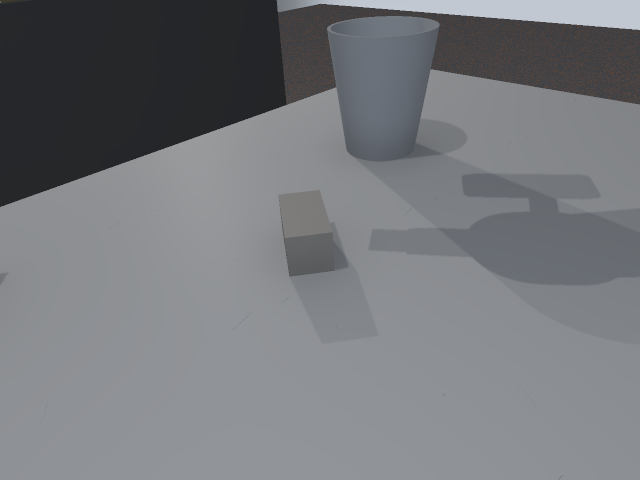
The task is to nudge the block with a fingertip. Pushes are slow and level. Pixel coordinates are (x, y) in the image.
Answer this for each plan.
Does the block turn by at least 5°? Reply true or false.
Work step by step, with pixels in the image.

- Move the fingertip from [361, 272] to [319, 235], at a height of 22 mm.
Center of mass: [305, 231]
Looking along the push, its line passes 1 mm left of the center of mass.
That leaves almost no lever to turn it.
Answer: false
